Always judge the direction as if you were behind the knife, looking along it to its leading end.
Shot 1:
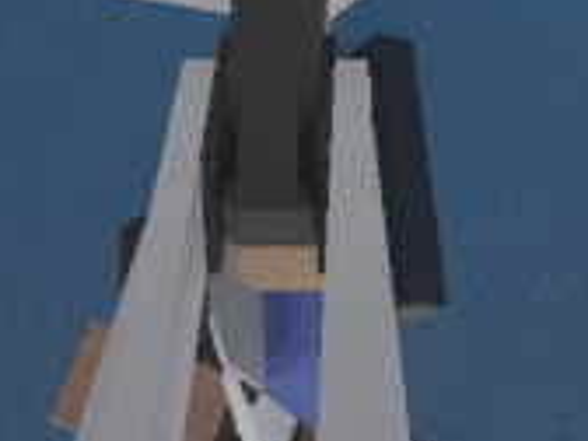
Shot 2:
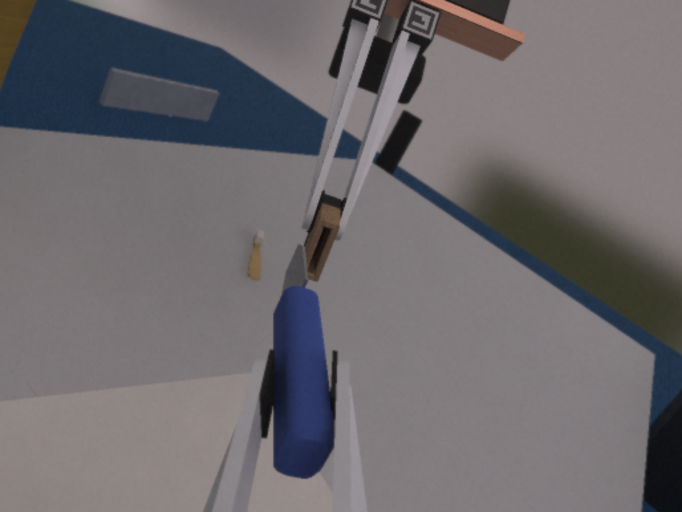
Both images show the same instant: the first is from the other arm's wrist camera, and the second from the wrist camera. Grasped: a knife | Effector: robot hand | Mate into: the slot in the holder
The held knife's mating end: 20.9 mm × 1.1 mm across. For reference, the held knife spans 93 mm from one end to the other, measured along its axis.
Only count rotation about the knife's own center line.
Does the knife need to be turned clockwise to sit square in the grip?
no
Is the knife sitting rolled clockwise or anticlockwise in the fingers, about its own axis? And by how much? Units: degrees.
clockwise, 22.4°
